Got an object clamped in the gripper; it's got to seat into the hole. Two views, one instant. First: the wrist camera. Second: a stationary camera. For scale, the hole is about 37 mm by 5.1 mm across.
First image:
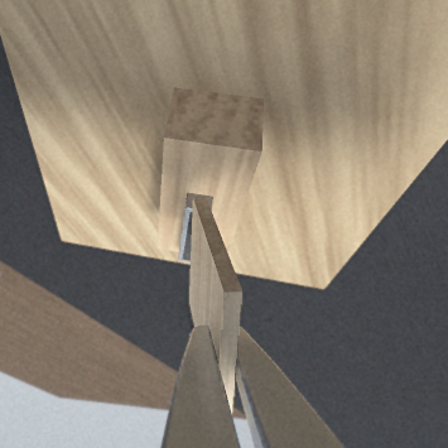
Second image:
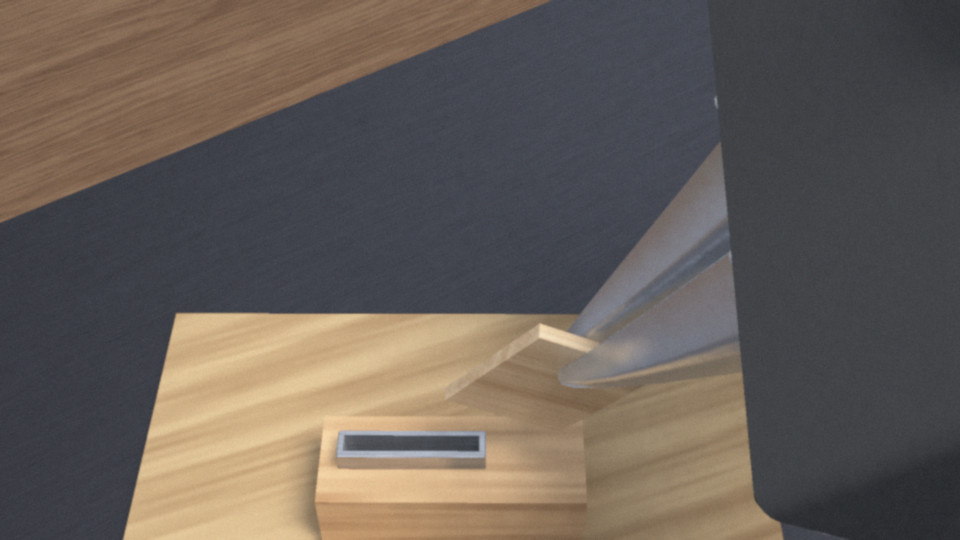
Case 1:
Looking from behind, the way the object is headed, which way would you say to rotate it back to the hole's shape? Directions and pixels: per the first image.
Clockwise.
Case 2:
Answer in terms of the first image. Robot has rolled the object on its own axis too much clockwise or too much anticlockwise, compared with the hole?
anticlockwise
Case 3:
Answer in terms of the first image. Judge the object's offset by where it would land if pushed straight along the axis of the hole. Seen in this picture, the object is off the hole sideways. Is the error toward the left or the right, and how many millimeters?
Toward the right, 1.8 mm
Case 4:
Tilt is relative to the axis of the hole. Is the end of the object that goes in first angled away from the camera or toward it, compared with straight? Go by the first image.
away
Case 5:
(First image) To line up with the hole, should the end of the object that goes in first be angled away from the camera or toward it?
toward
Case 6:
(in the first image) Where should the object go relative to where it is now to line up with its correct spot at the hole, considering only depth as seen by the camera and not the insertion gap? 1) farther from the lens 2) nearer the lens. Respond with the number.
1
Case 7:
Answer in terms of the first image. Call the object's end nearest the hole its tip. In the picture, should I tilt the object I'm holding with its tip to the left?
No
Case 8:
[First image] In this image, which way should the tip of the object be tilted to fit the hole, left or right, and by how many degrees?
Right, 12 degrees
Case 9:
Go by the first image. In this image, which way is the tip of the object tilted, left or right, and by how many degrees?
Left, 12 degrees
